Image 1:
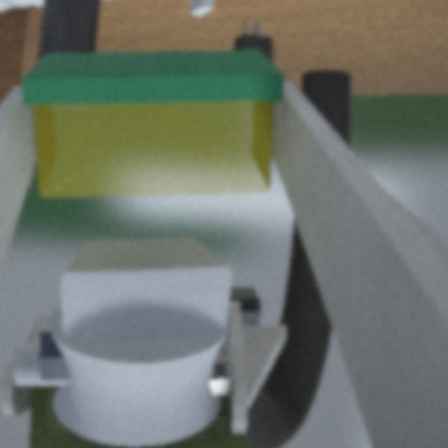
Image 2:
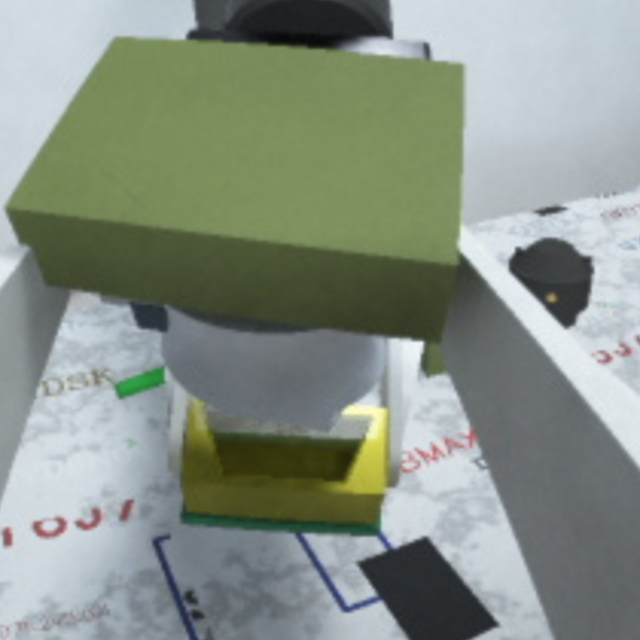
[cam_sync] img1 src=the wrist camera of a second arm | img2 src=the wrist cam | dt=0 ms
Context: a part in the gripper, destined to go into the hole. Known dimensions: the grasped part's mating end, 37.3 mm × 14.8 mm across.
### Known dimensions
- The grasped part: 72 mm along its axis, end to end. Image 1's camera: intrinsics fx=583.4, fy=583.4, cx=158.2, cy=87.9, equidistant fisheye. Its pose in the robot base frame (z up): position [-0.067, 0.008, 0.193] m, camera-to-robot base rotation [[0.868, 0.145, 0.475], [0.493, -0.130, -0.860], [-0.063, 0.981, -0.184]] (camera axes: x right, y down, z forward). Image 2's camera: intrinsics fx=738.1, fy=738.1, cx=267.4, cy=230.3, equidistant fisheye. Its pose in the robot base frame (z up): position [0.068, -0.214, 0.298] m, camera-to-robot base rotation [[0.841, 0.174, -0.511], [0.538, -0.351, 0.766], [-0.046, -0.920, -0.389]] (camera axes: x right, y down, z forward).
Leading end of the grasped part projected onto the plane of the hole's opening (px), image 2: [274, 432]
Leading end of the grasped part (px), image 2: [276, 394]
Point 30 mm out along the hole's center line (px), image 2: [289, 377]
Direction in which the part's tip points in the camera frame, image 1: [0.05, -0.97, -0.23]
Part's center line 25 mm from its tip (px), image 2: [270, 326]
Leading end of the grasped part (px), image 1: [144, 254]
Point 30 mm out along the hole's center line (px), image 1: [156, 291]
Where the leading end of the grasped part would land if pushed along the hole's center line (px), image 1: [141, 180]
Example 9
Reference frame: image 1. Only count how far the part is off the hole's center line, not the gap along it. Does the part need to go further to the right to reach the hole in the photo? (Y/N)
Y
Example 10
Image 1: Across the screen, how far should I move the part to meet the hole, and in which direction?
2.7 mm to the right
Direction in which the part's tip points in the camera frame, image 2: [0.05, 0.68, 0.73]
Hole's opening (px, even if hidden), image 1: [154, 175]
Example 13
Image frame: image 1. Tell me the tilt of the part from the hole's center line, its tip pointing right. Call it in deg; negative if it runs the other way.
4
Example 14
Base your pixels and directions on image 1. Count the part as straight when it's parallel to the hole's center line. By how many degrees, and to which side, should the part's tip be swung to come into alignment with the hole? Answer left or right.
4 degrees, left
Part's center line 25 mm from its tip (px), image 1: [140, 340]
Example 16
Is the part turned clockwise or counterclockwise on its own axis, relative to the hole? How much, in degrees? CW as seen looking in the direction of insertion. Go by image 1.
Clockwise, 8°
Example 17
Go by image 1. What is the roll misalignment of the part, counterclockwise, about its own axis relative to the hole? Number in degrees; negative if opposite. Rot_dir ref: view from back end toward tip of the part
-8
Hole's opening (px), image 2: [285, 445]
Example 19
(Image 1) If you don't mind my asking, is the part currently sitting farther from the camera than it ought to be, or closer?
closer
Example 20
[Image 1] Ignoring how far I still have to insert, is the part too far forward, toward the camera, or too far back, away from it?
It's too far forward.
